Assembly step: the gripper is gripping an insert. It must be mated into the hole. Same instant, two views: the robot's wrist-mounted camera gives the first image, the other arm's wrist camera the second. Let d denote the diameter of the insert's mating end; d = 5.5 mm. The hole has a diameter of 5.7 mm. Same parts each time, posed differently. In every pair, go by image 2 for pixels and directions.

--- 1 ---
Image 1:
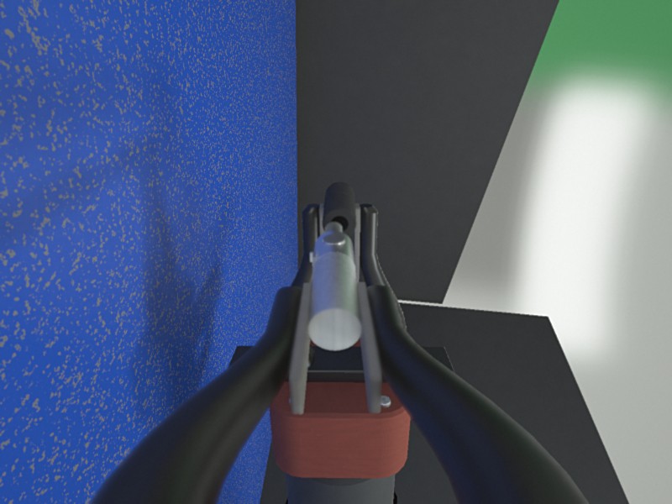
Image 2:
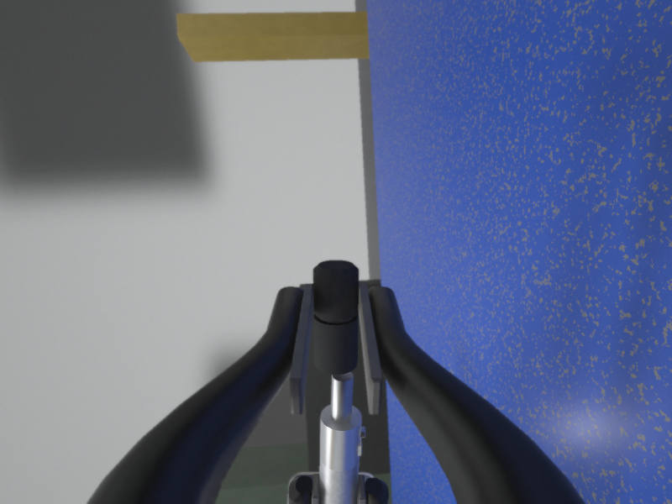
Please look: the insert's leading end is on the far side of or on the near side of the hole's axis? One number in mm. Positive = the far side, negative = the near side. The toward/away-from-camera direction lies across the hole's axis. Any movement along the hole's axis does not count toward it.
-0.5
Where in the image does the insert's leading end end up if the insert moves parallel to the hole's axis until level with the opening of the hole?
x=342, y=365
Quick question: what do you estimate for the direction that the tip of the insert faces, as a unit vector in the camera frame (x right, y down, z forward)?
[0.03, -0.96, -0.26]

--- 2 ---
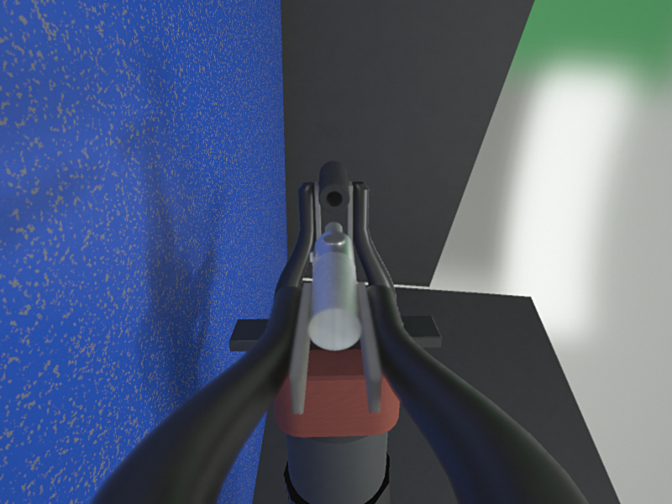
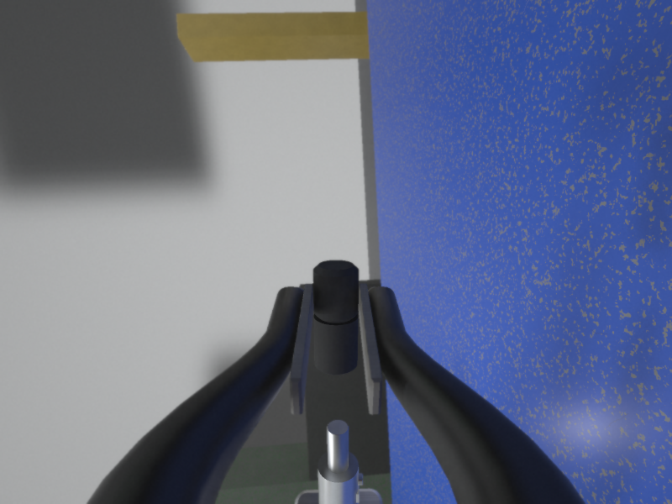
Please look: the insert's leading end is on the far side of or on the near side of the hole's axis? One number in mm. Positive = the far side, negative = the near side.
-3.4
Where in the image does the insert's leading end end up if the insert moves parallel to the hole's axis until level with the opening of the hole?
x=337, y=371
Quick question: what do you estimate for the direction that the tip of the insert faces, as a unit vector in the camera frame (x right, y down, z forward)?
[-0.01, -0.96, -0.29]

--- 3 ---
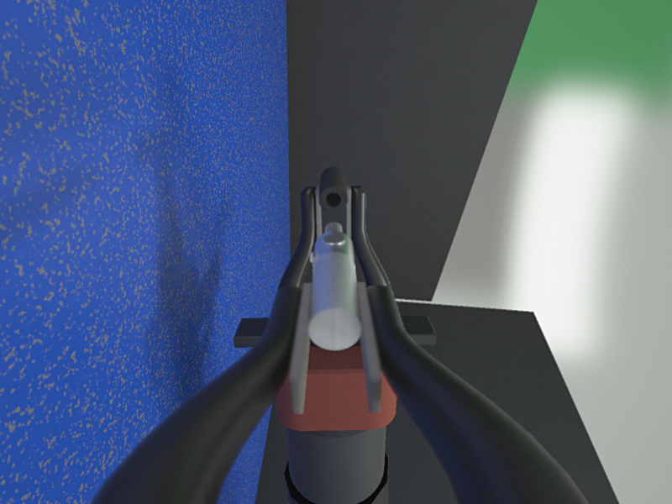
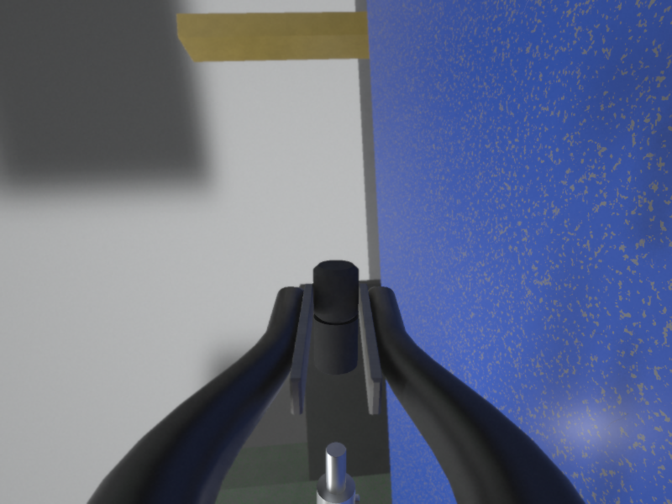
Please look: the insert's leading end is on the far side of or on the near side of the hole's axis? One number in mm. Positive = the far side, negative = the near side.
0.0
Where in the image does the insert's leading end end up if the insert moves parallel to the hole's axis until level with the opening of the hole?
x=335, y=363
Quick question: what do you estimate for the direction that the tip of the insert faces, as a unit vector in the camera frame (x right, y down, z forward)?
[0.00, -0.97, -0.25]

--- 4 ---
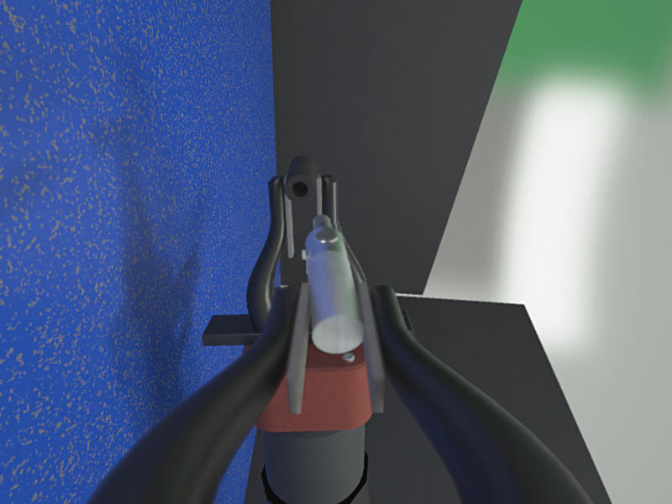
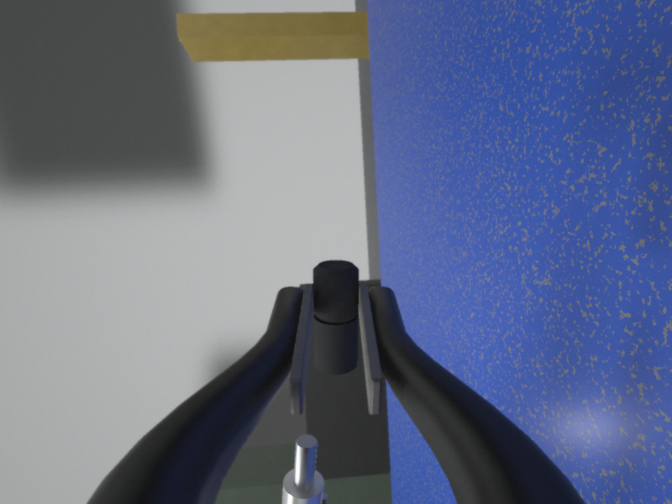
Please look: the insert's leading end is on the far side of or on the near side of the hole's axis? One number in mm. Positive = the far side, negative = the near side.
-2.8
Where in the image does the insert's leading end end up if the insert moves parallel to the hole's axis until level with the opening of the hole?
x=305, y=370
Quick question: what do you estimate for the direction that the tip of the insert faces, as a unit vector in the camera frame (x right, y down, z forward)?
[0.08, -0.98, -0.18]
